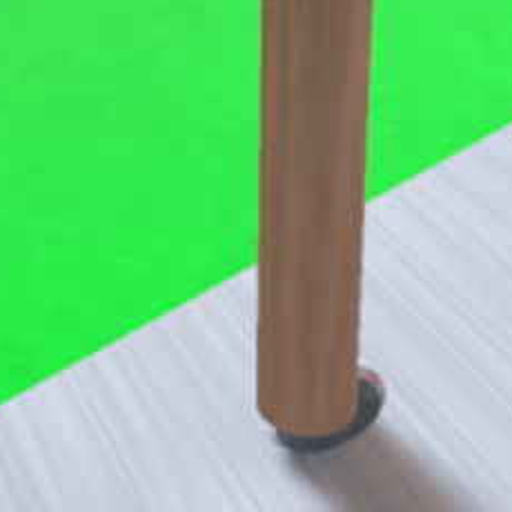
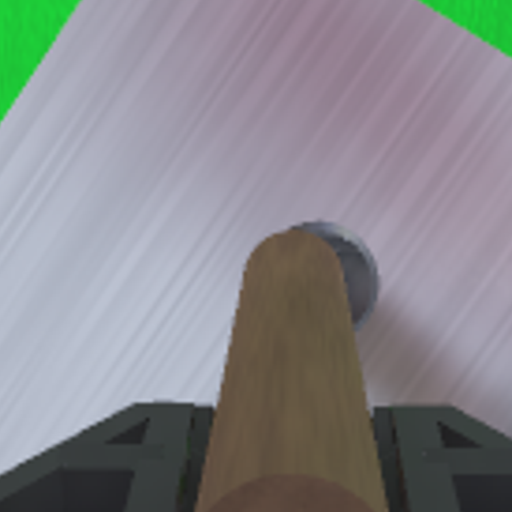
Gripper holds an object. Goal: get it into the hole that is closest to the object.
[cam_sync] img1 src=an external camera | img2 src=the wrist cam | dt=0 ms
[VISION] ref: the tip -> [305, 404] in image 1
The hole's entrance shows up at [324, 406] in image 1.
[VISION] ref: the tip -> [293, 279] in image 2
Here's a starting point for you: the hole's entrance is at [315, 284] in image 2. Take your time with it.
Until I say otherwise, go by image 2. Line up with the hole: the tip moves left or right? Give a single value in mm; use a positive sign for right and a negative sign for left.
2.3
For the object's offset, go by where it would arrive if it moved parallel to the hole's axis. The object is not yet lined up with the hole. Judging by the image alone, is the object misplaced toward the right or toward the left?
Toward the left
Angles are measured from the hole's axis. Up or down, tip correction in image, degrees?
Down 17.4°
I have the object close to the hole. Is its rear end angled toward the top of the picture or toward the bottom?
Bottom
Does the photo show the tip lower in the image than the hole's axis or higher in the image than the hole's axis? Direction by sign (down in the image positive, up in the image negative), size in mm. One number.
-0.4
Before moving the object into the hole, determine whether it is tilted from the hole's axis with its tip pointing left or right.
left
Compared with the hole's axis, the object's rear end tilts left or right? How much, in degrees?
right, 12.6°
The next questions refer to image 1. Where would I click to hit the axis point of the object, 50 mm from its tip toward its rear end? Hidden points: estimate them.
[315, 38]
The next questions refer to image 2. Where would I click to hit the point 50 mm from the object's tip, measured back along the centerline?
[292, 388]
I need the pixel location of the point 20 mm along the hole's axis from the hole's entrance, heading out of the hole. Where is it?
[276, 265]
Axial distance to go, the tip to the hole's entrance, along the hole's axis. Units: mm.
2.4 mm
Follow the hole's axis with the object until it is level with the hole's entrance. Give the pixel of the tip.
[297, 281]
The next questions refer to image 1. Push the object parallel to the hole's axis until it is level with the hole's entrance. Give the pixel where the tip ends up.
[312, 419]
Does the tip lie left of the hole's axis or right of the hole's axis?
left
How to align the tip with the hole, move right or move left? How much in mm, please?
right, 1.9 mm
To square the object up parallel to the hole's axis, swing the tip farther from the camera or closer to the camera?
closer
